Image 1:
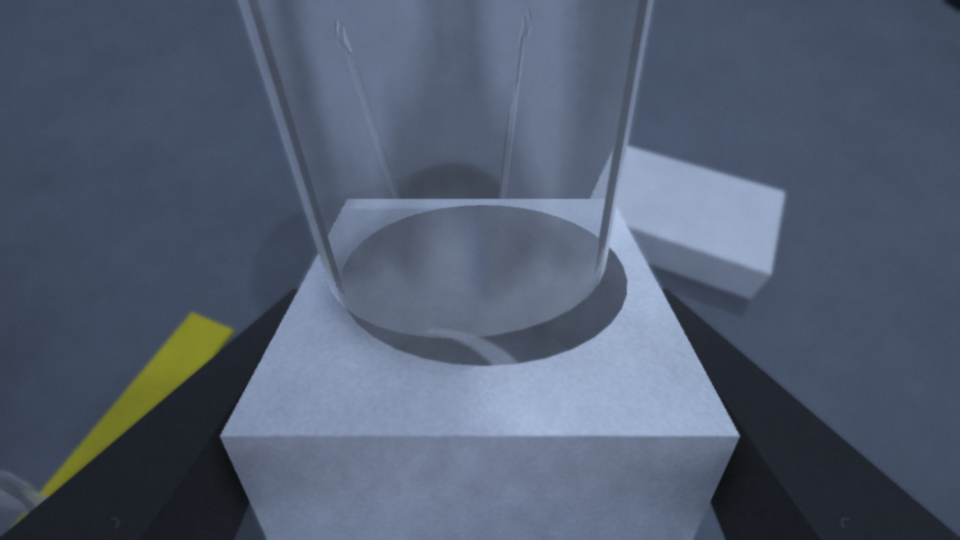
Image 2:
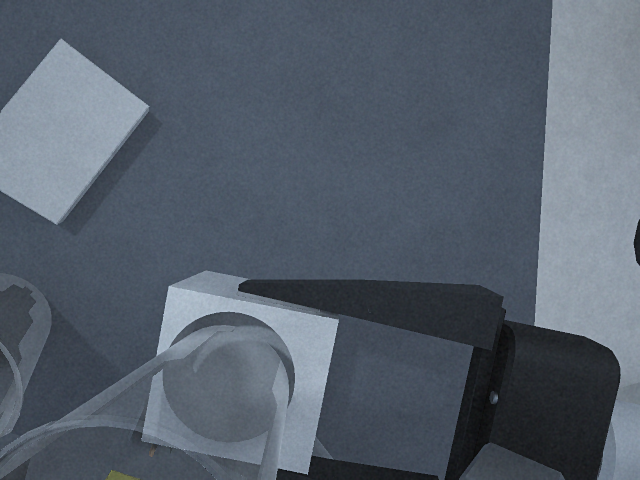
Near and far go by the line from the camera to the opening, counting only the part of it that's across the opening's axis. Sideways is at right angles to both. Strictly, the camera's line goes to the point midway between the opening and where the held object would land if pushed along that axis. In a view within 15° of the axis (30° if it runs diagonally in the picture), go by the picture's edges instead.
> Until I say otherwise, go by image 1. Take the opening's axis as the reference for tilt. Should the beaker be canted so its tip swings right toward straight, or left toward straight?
Left
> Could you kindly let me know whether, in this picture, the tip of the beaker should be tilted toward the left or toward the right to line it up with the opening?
The tip should be tilted toward the left.
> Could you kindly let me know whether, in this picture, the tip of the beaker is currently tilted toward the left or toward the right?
The tip is tilted toward the right.
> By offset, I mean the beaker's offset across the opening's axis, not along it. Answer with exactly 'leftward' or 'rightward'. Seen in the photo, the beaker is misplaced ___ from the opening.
leftward
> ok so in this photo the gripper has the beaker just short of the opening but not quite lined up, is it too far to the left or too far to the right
too far to the left
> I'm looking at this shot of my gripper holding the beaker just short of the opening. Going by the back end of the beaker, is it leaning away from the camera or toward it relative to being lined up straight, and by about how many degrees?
Away from the camera, 2°
